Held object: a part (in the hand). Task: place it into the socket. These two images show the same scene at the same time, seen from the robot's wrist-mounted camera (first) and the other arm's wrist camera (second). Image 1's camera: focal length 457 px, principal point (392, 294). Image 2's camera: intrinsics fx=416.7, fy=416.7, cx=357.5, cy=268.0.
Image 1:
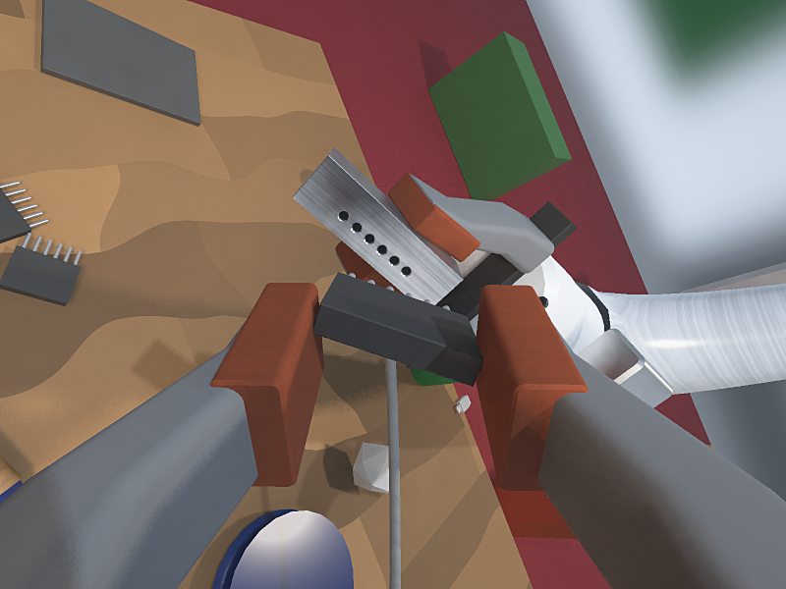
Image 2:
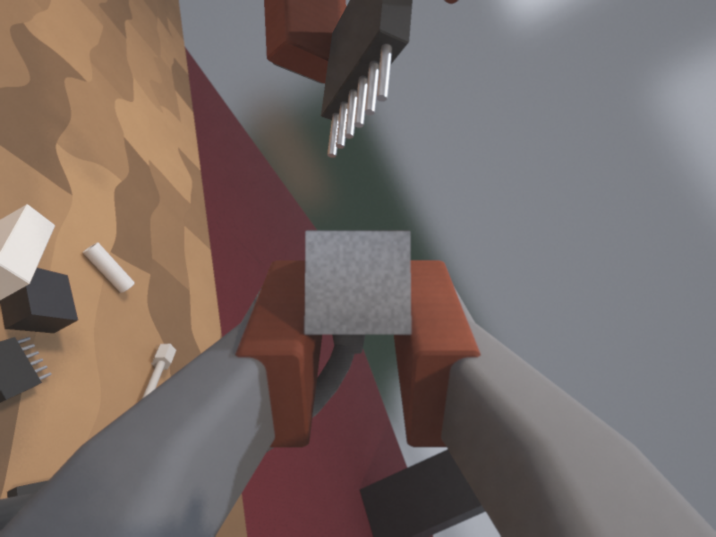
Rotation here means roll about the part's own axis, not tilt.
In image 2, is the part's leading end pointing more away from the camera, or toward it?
toward

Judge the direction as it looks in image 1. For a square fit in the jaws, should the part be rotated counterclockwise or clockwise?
counterclockwise

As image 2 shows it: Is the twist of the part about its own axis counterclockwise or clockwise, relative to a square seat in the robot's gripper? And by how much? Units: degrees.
counterclockwise, 19 degrees

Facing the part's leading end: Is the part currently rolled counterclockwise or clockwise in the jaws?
counterclockwise

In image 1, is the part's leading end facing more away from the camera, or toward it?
away
